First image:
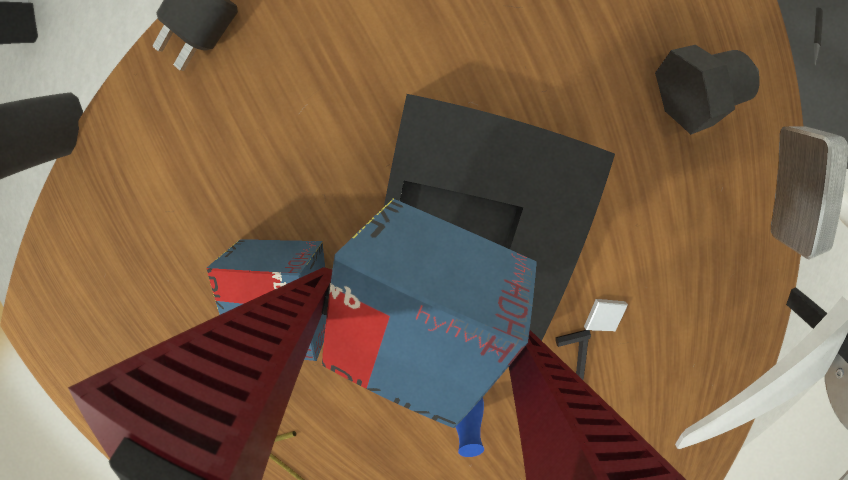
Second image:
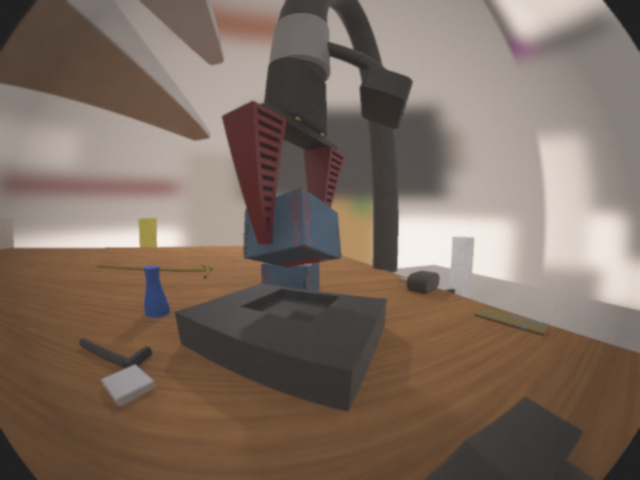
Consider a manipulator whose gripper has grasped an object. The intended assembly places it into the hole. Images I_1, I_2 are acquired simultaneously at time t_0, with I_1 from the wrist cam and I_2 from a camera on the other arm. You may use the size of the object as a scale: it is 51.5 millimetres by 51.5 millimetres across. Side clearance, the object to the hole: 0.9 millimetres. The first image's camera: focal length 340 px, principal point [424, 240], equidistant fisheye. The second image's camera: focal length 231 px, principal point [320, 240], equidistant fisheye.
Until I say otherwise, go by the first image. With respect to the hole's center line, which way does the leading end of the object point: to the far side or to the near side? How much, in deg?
4.9° to the near side

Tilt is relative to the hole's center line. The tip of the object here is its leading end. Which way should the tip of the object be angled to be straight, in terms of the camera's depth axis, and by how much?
Away from the camera, 4.9°

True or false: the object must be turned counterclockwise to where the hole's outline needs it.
True

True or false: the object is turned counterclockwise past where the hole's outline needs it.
False

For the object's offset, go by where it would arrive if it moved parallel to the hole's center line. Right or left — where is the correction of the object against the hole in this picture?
Right

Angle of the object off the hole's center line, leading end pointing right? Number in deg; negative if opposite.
19.7

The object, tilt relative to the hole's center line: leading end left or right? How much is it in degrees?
19.7° right
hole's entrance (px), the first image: [450, 250]
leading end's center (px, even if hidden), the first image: [441, 284]
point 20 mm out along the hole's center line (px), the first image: [454, 270]
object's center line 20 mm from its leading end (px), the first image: [423, 320]
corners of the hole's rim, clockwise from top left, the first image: [403, 180], [523, 207], [489, 308], [382, 289]
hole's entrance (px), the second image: [292, 302]
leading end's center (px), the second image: [294, 258]
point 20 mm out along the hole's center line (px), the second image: [292, 275]
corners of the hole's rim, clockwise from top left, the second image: [239, 306], [281, 288], [340, 296], [309, 322]
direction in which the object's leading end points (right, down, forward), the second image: [0.06, 0.96, -0.28]
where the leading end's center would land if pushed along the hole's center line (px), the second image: [294, 299]
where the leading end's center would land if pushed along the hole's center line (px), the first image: [438, 250]
